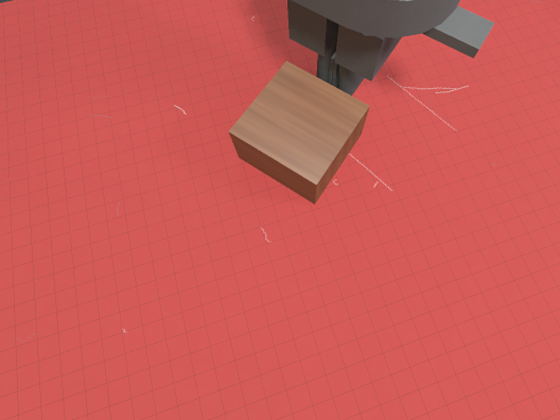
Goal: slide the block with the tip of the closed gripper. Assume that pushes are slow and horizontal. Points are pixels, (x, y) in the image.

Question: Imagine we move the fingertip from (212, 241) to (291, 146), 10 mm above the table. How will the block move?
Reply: It slides along with almost no turn.

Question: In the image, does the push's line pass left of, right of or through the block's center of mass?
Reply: Through it

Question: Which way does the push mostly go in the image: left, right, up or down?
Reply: up
